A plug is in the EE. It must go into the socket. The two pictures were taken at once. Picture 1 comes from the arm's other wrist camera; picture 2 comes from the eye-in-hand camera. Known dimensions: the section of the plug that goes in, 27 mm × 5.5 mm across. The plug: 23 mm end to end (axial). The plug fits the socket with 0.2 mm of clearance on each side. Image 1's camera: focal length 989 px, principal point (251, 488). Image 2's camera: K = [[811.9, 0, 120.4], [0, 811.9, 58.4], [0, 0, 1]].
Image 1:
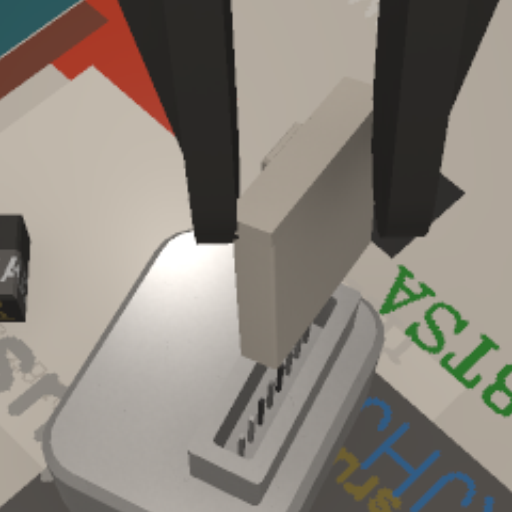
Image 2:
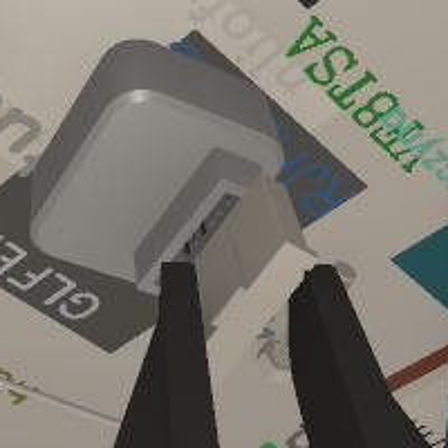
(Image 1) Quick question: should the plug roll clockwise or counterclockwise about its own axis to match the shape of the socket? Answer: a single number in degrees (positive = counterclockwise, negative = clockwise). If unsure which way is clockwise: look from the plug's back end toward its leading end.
4

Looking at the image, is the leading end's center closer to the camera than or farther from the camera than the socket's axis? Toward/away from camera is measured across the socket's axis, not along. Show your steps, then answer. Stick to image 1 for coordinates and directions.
Image 1: leading end at (308, 296), socket at (277, 369)
Image 2: leading end at (230, 235), socket at (200, 244)
Let g be the gap along the axis, d the offset away from image 1's camera, and s the offset to the right in image 1
s ≈ 2.9 mm
In image 1 it looks 10.0 mm out along the axis: 0.45 g + 0.89 d - 0.02 s = 10.0
In image 2 it looks -0.8 mm out along the axis: 0.74 g - 0.64 d + 0.22 s = -0.8
Solving: g = 5.4 mm, d = 8.5 mm
Final answer: Farther

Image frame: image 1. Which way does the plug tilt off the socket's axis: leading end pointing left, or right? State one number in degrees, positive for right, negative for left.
6

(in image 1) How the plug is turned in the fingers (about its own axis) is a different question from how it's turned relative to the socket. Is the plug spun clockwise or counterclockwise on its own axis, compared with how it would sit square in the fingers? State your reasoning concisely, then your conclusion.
Across its leading end, its midline runs from (290, 289) to (326, 303)
Square in the fingers, that would run from (287, 297) to (329, 296)
So it's rolled about 31° clockwise
Final answer: Clockwise

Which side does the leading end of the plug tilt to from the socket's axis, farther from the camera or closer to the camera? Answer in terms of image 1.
Closer
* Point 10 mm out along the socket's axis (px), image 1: (281, 333)
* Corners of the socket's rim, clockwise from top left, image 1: (301, 282), (339, 299), (251, 461), (211, 442)
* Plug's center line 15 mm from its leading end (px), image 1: (309, 207)
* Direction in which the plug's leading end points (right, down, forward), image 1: [0.04, 0.56, 0.83]
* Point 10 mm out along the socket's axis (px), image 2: (208, 286)
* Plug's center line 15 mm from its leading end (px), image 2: (241, 285)
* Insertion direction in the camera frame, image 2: [-0.05, -0.56, 0.83]
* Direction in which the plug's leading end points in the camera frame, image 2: [0.01, -0.34, 0.94]
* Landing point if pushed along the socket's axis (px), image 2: (225, 213)
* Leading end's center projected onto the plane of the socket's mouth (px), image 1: (305, 316)

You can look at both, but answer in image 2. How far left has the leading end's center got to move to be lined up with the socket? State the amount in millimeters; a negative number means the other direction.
5.7

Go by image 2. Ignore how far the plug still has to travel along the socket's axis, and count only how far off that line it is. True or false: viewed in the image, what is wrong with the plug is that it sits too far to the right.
True
